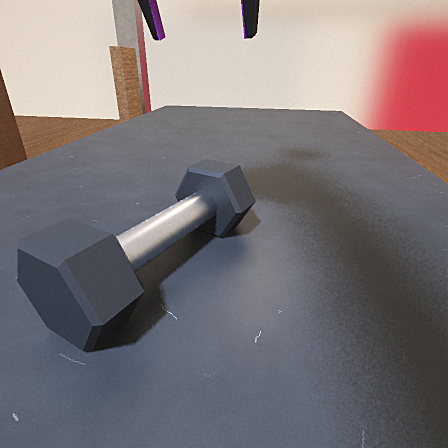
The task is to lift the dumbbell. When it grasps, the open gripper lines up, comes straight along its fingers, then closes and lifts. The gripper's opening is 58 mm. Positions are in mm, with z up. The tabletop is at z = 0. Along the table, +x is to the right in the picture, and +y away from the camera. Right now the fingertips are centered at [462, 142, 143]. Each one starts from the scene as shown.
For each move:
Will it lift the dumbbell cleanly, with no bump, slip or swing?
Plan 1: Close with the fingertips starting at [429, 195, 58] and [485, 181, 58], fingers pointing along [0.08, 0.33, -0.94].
No.
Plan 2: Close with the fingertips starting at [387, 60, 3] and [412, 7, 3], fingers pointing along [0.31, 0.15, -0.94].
No.
